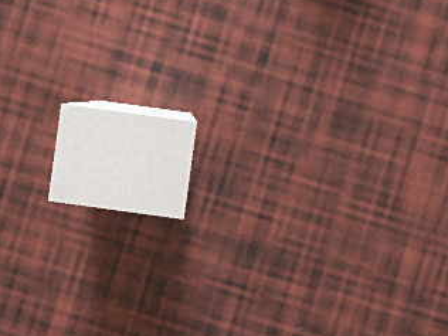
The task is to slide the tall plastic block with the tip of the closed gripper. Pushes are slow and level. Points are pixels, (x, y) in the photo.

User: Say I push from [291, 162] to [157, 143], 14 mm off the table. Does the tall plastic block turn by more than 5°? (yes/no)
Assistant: no
